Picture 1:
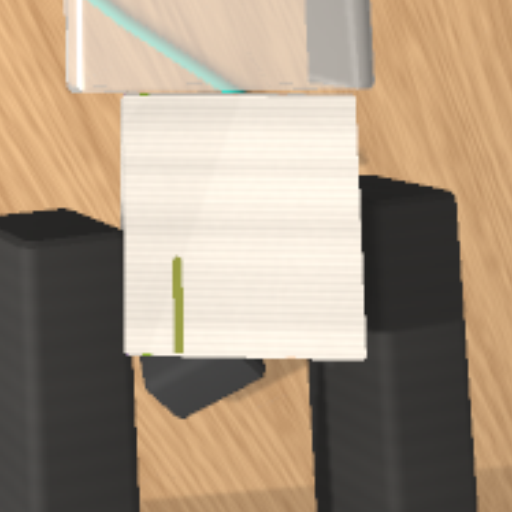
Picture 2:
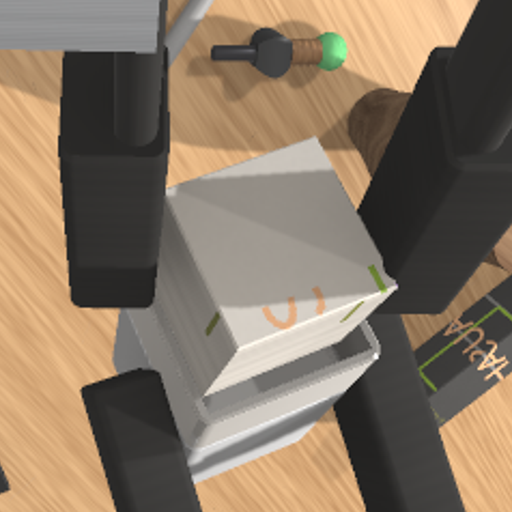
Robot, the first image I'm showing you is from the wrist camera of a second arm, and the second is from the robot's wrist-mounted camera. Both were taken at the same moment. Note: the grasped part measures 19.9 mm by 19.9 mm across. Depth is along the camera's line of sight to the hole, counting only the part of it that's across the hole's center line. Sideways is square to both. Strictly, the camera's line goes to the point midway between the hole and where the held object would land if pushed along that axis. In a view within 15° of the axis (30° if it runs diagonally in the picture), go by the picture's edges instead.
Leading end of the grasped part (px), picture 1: (227, 96)
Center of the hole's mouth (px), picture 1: (206, 87)
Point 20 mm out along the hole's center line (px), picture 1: (214, 307)
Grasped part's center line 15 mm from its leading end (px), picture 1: (230, 261)
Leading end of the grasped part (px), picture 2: (238, 299)
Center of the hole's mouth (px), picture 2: (252, 300)
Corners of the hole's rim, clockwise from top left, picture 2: (136, 252), (291, 198), (372, 348), (208, 414)
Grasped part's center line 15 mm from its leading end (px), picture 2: (264, 258)
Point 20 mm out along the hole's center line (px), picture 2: (283, 236)
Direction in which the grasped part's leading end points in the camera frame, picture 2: [-0.10, 0.40, 0.91]
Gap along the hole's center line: 0.9 mm
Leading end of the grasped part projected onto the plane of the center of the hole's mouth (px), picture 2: (237, 302)
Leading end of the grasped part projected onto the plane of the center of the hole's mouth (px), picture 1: (226, 86)

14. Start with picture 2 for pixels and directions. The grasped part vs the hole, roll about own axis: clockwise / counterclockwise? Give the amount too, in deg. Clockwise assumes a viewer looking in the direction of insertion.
1.0 degrees counterclockwise

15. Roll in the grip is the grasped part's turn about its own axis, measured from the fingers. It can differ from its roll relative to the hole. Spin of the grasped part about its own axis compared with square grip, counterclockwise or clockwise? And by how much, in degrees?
23.9 degrees counterclockwise

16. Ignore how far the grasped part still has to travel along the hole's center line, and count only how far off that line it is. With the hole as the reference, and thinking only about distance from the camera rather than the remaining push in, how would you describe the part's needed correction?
Further from the camera

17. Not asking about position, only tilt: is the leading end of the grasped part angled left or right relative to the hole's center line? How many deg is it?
3.3 degrees left

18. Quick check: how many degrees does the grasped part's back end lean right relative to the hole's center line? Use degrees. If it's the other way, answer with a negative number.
3.3
